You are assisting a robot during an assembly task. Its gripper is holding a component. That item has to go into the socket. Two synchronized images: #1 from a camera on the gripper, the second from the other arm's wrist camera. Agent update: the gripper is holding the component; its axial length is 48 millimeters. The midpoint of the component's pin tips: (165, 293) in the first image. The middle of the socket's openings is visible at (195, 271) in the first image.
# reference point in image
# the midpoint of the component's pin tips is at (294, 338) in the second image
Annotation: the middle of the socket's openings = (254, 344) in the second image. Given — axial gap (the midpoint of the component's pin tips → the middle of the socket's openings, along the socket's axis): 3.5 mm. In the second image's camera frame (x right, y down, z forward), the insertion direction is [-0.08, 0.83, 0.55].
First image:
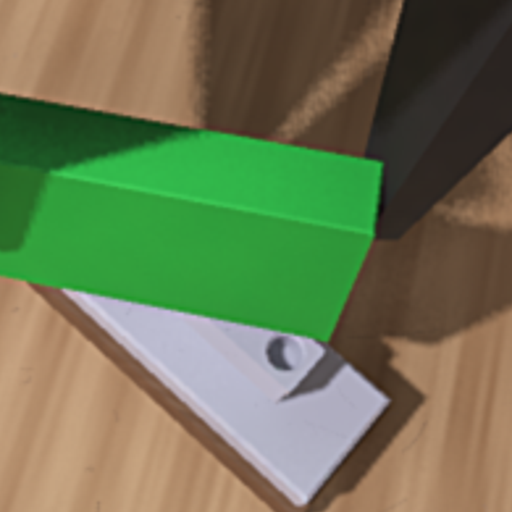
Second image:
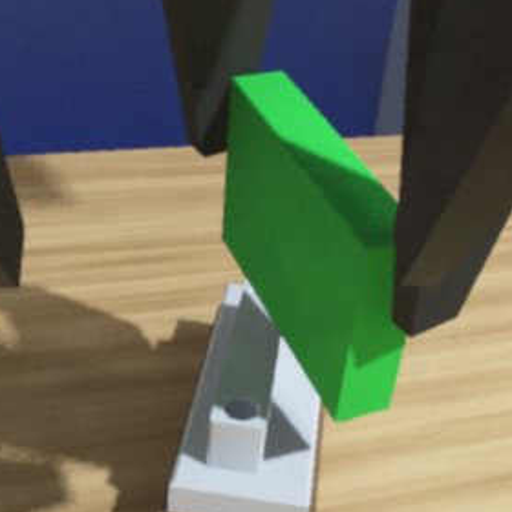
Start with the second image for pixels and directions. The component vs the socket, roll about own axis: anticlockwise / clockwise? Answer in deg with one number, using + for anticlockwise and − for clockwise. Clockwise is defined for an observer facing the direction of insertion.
29.4

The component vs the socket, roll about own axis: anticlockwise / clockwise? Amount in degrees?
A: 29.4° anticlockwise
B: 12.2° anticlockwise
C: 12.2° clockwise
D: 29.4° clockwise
A

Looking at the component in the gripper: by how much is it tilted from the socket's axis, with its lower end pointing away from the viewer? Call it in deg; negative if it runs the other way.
8.5

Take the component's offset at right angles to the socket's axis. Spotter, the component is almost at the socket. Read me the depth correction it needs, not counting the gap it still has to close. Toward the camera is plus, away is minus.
-1 mm

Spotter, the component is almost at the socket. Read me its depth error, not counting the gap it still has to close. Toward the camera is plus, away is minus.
+1 mm

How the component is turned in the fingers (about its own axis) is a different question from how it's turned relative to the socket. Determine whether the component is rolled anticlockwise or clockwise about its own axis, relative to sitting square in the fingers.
clockwise

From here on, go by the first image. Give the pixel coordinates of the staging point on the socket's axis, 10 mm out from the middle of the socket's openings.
(202, 253)

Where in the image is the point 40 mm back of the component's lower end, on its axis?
(160, 183)

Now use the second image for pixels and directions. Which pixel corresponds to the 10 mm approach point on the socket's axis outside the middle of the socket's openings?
(258, 305)

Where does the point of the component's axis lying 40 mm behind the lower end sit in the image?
(315, 183)

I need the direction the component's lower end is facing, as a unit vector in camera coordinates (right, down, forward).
[-0.06, 0.74, 0.67]

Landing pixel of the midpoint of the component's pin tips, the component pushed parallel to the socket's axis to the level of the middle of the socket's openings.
(292, 351)

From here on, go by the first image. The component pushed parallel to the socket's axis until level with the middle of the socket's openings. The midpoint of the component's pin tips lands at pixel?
(163, 298)
